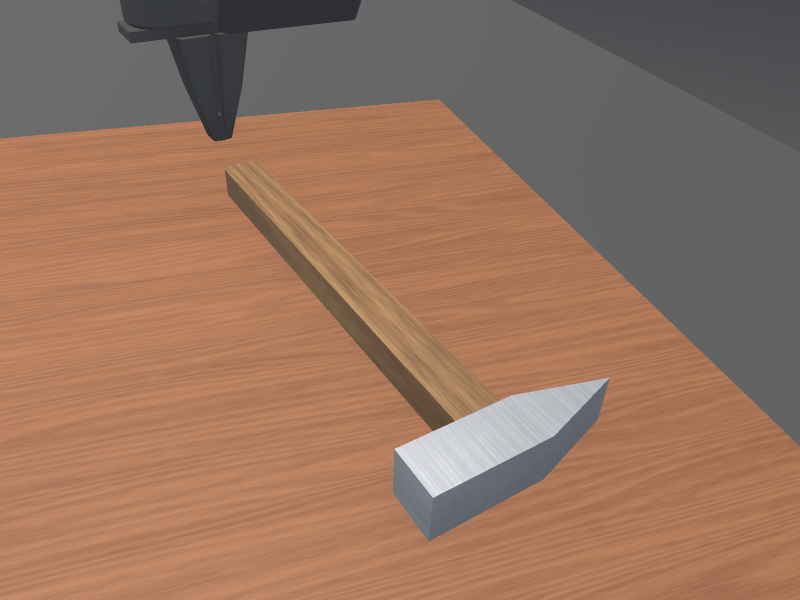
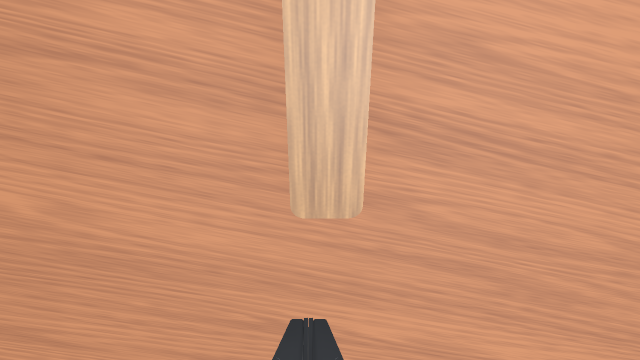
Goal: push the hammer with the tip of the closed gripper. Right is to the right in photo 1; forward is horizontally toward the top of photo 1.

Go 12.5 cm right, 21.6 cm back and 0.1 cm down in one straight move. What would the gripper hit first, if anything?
The hammer
